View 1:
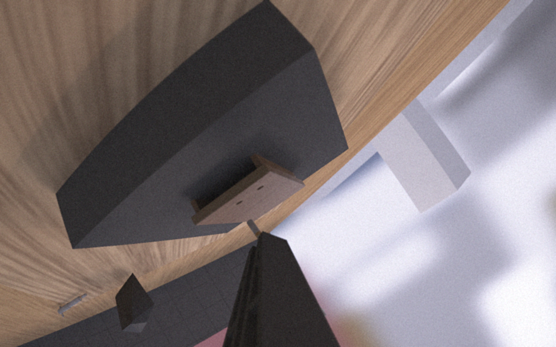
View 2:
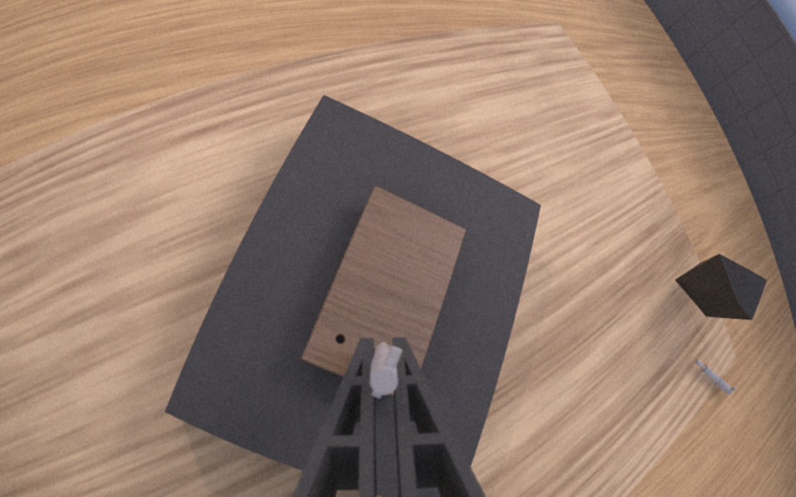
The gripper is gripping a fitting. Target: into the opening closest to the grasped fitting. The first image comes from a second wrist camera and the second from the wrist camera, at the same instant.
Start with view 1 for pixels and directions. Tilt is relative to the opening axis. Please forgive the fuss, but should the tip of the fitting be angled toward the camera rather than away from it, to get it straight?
Yes
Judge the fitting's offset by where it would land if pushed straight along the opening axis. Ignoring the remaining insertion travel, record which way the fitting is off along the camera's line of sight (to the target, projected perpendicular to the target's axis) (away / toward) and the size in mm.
Away, 1.9 mm
